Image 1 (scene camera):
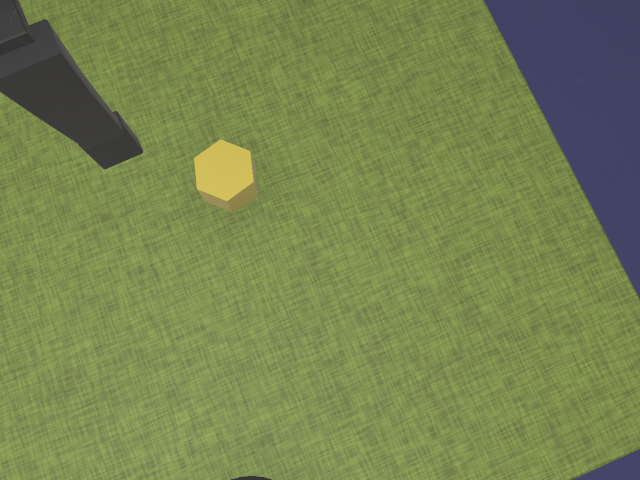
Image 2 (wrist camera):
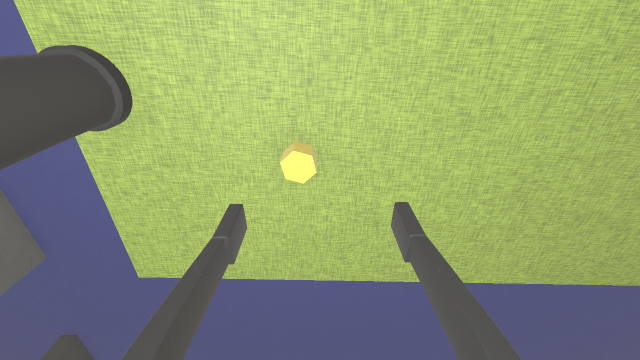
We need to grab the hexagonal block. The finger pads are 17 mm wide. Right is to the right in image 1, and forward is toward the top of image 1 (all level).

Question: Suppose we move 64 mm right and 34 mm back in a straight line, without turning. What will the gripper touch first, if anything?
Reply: Nothing
